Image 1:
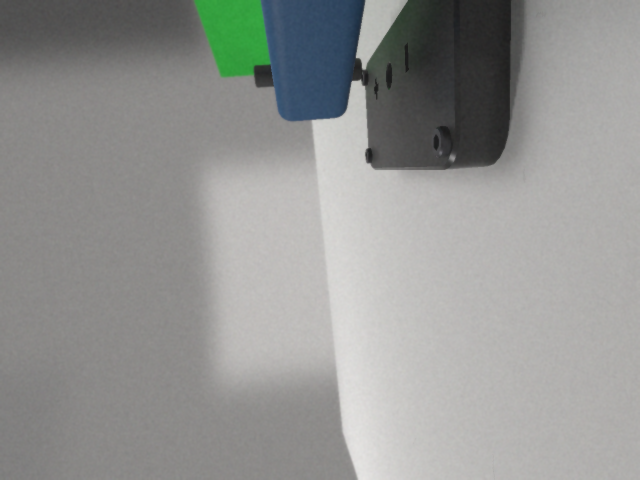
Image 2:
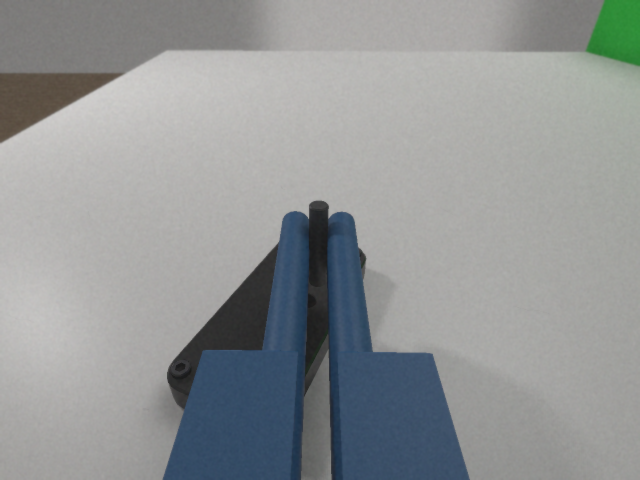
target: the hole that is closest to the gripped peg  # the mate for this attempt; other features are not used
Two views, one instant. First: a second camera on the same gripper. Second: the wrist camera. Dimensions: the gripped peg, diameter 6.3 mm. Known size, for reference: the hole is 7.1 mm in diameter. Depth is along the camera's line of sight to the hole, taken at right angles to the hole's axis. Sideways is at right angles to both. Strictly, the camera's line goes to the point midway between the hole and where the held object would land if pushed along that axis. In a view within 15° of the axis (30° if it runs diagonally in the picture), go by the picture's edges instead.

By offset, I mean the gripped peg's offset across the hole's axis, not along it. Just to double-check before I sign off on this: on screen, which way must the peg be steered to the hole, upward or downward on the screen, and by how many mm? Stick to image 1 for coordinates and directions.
Downward, 2.4 mm

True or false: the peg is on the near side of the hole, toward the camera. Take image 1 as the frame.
False

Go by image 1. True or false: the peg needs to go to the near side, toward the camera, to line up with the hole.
True
